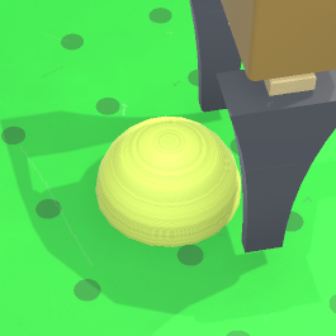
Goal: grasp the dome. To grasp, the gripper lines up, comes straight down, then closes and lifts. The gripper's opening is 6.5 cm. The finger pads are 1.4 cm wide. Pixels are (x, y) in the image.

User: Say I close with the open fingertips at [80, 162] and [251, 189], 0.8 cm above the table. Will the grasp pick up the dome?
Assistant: Yes
